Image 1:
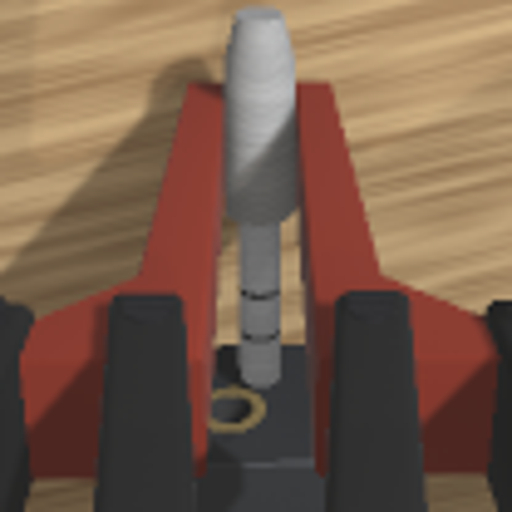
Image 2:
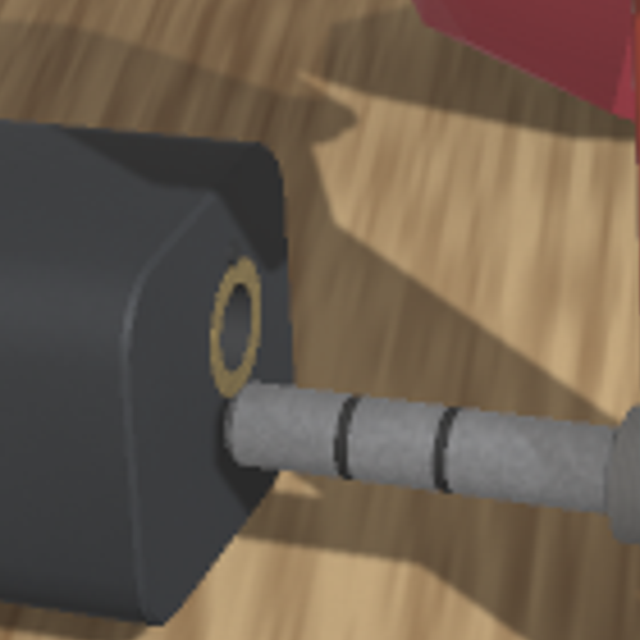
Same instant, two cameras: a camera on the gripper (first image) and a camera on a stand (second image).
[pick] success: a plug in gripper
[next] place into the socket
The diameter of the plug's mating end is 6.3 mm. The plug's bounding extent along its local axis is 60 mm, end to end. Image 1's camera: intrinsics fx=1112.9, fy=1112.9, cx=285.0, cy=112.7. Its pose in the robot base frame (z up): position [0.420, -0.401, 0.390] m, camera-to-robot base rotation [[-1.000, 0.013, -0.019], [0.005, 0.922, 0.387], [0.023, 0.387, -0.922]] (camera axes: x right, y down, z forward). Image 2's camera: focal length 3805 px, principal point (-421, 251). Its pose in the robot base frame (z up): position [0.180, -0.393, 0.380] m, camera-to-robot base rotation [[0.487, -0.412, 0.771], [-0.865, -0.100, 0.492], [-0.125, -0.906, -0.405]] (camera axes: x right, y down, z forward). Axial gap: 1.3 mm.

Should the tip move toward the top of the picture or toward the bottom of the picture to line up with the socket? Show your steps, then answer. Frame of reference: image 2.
Tip at (235, 421), socket at (236, 327)
Gap along the axis ≈ 1.3 mm
Pushed straight in, it lands at (218, 419)
Its miss has a component of 93.4 px toward the bottom of the picture
Scale that way ≈ 13.09 px/mm
Offset = 93.4 / 13.09 = 7.1 mm
So: up

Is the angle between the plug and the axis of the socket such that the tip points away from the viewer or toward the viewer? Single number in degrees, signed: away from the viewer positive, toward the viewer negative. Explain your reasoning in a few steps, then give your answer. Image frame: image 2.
Tip at (235, 421)
20 mm back along its center line: (492, 455)
If it were straight, that would be at (493, 455)
The difference has a component of 0.9 px toward the viewer
At about 3.8 px/mm, that's 0.9 / 3.8 = 0.2 mm
Its rear end leans asin(0.2 / 20) = 1° that way, so its tip points away from the viewer
So: 1
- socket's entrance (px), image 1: (230, 409)
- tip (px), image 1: (260, 379)
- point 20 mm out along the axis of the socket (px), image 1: (227, 296)
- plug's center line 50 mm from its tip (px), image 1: (259, 81)
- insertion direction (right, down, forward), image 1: [0.01, 0.92, 0.39]
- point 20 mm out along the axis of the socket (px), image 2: (492, 357)
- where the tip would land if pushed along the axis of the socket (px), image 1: (260, 386)

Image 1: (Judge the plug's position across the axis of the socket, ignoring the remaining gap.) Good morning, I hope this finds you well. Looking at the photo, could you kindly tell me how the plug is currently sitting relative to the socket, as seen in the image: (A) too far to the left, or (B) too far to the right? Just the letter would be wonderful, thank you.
B

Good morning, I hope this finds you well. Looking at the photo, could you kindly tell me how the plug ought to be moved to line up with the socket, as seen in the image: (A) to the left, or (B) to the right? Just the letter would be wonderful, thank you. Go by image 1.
A
